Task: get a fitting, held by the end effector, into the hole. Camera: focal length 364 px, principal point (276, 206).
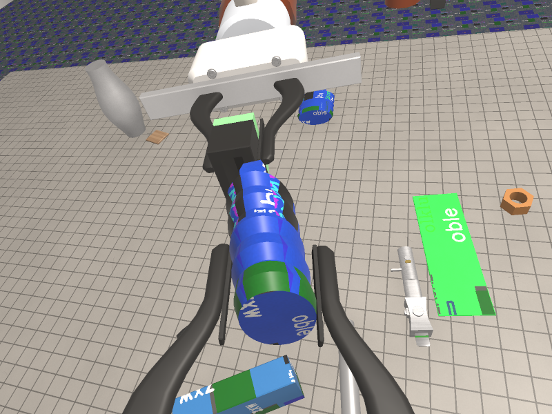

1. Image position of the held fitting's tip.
(256, 176)
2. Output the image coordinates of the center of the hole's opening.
(238, 178)
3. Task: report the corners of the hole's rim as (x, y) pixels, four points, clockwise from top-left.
(220, 159), (242, 156), (255, 196), (235, 198)
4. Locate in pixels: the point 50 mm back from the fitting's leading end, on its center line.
(277, 311)
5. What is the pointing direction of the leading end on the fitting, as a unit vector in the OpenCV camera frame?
[-0.15, -0.77, 0.62]
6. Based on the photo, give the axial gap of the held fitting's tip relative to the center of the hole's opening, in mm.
13 mm
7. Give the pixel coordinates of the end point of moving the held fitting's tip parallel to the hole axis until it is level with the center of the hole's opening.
(258, 154)
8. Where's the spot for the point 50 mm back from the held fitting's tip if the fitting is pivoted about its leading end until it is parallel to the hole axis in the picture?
(245, 306)
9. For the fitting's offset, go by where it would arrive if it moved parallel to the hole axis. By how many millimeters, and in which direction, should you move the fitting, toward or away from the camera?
13 mm away from the camera
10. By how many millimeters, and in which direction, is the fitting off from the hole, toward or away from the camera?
13 mm toward the camera
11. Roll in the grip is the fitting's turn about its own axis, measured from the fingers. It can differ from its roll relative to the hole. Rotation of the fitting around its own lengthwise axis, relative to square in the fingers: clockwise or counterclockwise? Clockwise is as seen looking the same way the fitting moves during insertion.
Counterclockwise
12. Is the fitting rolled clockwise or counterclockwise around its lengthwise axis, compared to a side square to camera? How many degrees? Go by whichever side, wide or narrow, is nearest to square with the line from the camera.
Counterclockwise, 5.2 degrees
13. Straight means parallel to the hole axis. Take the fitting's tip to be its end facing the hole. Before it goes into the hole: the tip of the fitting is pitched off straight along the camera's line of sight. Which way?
Toward the lens
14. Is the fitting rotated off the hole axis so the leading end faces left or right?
Left
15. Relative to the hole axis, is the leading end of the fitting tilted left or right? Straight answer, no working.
Left
